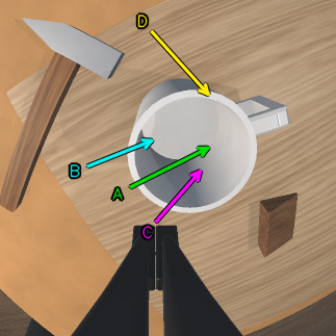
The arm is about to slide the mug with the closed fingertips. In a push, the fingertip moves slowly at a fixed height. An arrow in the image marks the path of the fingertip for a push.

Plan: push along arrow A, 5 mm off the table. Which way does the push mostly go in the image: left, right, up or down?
right

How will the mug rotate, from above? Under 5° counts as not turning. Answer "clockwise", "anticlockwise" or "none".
anticlockwise
